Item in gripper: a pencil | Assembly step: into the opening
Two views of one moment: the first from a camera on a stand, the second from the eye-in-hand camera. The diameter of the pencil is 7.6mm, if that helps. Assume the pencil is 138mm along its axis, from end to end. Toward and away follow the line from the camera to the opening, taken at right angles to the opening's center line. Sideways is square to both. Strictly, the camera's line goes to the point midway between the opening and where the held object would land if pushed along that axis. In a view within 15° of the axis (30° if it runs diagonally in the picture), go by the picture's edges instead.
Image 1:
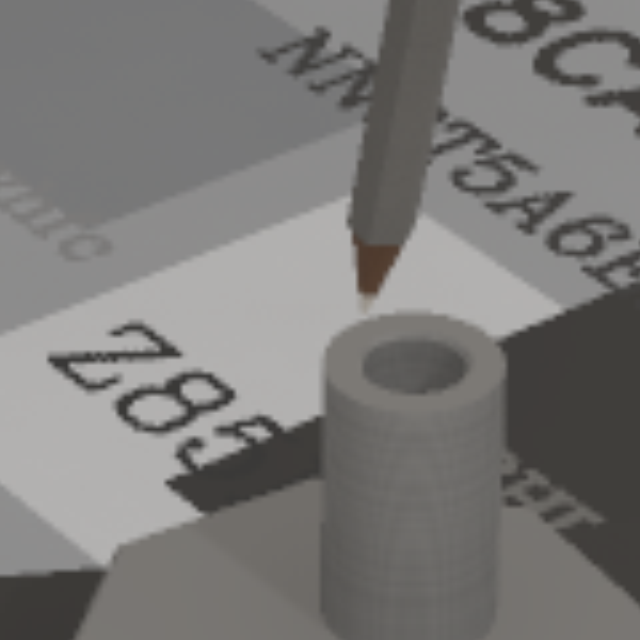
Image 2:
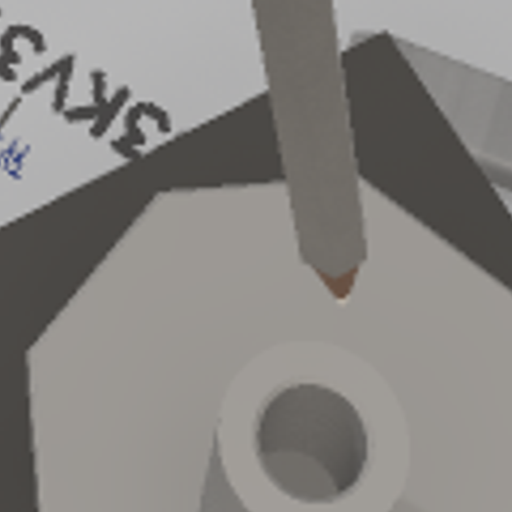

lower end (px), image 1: (364, 311)
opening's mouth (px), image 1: (414, 361)
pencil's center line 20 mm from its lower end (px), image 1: (391, 173)
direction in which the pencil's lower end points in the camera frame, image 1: [-0.12, 0.67, 0.73]
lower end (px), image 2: (343, 302)
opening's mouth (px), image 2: (313, 438)
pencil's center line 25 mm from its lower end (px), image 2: (322, 180)
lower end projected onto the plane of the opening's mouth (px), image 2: (330, 340)
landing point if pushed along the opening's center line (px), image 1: (363, 405)
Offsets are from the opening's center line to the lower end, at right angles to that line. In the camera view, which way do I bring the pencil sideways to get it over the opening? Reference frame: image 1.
To the right
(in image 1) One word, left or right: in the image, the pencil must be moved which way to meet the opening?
right
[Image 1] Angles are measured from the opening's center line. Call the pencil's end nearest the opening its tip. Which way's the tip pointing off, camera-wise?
Away from the camera.
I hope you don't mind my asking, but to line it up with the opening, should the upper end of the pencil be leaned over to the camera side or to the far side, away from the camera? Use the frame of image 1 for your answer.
Far side
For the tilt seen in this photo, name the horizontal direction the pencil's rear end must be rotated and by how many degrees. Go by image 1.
Left, 8°
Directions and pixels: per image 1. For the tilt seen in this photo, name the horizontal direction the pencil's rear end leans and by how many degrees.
Right, 8°
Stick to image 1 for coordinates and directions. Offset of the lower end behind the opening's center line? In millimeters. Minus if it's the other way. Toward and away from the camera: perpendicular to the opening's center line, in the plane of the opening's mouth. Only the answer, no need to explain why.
-8.9
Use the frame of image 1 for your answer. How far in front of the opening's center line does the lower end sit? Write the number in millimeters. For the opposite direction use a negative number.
8.9
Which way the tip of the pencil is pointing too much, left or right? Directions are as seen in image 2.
It points too much to the right.
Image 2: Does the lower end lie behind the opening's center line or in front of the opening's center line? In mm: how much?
10.3 mm behind
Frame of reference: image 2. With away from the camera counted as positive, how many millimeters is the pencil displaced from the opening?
10.3 mm
